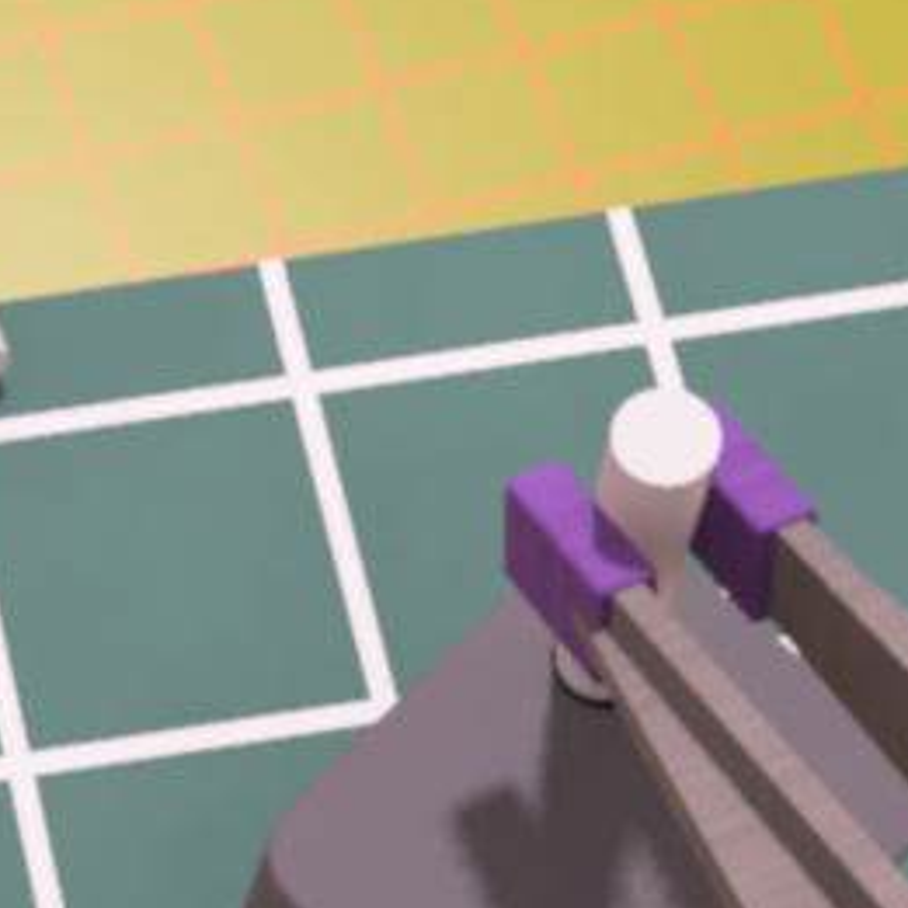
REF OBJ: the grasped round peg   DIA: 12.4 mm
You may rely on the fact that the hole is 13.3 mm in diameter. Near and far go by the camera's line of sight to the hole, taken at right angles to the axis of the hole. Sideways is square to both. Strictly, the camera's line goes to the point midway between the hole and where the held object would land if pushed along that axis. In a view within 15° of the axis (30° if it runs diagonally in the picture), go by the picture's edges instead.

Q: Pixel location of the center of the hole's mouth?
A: (601, 663)
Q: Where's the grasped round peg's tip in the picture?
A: (603, 656)
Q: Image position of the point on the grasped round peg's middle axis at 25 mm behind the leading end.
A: (624, 581)
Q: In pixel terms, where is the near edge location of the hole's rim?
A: (581, 703)
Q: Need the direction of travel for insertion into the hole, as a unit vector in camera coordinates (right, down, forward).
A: [0.03, 0.39, 0.92]
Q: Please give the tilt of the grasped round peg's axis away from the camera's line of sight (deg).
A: 23°
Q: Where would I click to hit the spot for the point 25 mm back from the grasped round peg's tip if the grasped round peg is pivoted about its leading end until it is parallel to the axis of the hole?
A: (646, 573)
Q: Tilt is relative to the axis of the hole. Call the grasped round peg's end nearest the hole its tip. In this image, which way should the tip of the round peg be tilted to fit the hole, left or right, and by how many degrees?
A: Left, 4 degrees
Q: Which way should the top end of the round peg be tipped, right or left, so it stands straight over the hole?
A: It should be tipped right.
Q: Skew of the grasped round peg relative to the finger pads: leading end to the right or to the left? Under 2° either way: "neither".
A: right
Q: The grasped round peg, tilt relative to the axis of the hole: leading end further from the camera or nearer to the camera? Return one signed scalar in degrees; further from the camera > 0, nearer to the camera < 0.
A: +5
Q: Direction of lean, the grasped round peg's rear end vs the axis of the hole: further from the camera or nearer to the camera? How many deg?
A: nearer, 5°
